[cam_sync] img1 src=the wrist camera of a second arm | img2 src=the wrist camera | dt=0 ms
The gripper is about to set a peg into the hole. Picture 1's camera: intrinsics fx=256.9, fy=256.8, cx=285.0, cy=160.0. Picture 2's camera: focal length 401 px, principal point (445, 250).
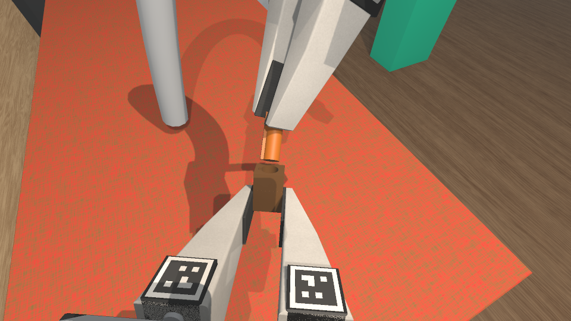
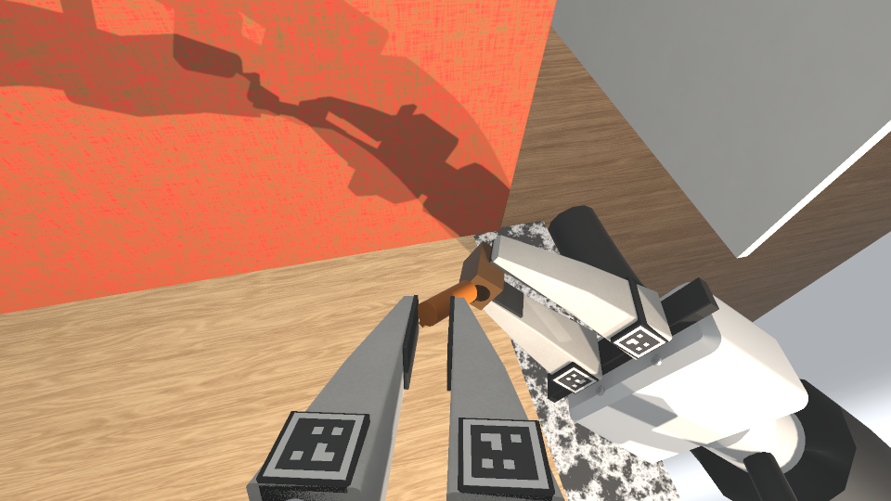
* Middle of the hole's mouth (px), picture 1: (269, 169)
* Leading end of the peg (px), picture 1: (271, 160)
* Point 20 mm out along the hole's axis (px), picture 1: (271, 135)
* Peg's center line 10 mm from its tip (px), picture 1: (273, 143)
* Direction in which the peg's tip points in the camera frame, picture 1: [-0.11, 0.98, -0.14]
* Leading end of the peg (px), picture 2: (467, 291)
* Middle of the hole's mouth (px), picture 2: (479, 293)
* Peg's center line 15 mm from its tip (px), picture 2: (447, 302)
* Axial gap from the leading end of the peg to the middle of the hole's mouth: 2.7 mm
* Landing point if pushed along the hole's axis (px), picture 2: (468, 286)
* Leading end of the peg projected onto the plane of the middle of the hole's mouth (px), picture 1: (270, 164)

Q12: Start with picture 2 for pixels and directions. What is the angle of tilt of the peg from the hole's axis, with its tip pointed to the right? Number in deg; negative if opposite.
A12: 28

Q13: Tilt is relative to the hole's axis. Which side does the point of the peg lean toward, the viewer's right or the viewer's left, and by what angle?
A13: The viewer's right, 28°

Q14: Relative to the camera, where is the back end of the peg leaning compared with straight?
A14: Toward the camera

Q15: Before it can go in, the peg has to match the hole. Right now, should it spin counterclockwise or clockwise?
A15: clockwise

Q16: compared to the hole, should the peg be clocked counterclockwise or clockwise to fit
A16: clockwise

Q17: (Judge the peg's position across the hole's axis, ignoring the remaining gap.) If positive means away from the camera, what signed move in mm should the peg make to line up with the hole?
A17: +2.7 mm

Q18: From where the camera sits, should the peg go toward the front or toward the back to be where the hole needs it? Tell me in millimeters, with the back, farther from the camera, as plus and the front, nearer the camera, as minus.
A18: +2.7 mm

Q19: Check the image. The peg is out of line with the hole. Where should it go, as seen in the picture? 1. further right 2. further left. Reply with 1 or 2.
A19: 1

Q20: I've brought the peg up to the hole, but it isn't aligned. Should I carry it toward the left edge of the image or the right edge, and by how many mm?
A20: The right edge, 5.0 mm
